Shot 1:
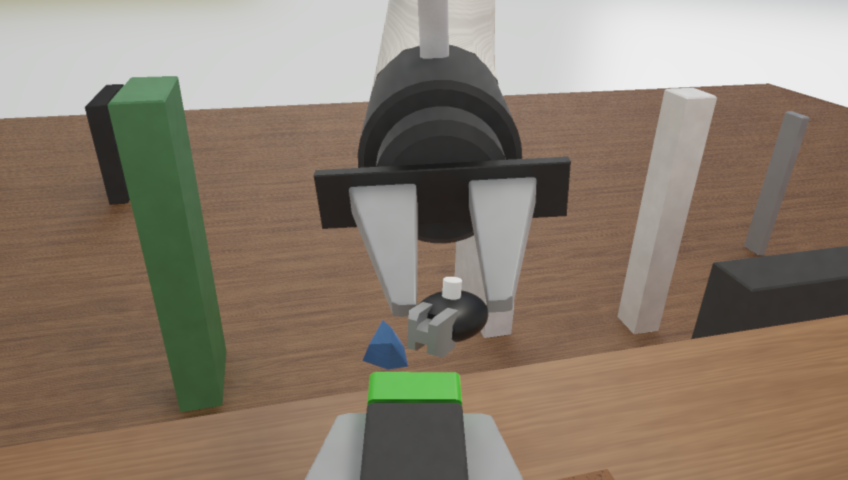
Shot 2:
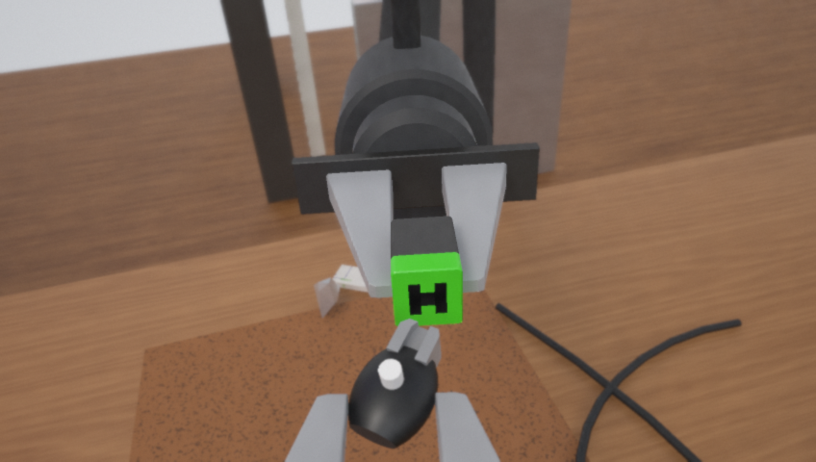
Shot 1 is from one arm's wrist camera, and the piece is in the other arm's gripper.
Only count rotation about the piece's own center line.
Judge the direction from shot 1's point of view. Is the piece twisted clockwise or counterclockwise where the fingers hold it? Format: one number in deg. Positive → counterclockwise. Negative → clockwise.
-7.3

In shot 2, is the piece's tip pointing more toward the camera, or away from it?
away

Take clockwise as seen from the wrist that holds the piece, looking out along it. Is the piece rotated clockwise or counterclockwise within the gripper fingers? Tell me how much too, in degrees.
counterclockwise, 7.3°
